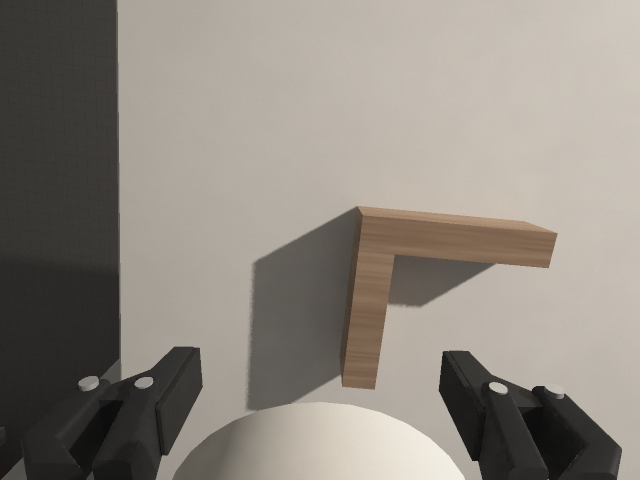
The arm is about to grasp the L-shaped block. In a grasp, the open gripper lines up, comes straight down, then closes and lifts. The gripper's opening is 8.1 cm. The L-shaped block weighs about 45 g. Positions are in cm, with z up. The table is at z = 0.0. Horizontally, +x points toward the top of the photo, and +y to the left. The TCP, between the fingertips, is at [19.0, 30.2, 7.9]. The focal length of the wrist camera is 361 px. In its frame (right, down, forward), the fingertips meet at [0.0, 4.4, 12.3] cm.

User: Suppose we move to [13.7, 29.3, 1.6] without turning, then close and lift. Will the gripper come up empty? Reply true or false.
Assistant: true
